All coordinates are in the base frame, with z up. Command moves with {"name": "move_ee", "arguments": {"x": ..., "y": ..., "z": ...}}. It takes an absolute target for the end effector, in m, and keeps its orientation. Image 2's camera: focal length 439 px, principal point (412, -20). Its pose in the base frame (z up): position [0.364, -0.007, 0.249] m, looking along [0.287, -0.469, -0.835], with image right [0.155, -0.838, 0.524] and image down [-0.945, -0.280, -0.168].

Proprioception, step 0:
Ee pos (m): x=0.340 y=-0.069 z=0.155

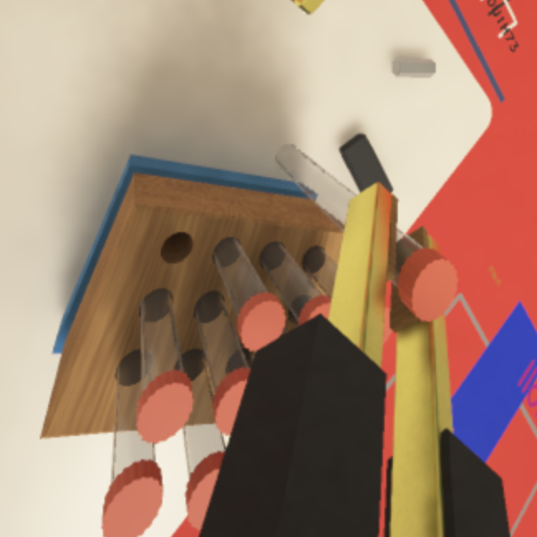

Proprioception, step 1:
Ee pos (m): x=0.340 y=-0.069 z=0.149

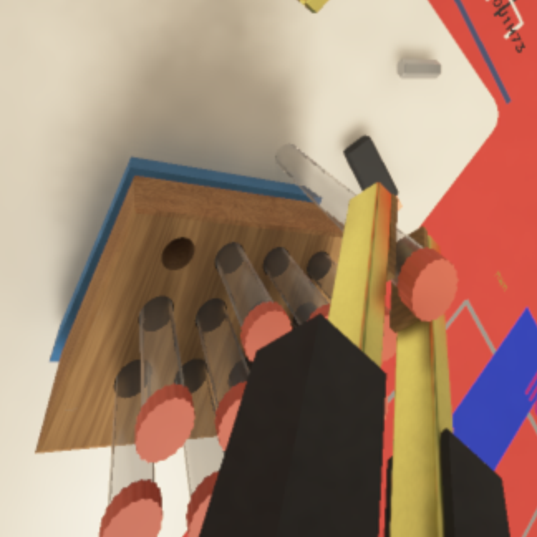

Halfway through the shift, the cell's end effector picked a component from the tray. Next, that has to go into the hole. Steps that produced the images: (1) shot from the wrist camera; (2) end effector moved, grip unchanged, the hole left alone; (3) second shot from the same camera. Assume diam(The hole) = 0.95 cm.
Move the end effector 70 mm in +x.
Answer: {"name": "move_ee", "arguments": {"x": 0.410, "y": -0.069, "z": 0.149}}

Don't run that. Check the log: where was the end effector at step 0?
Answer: x=0.340 y=-0.069 z=0.155
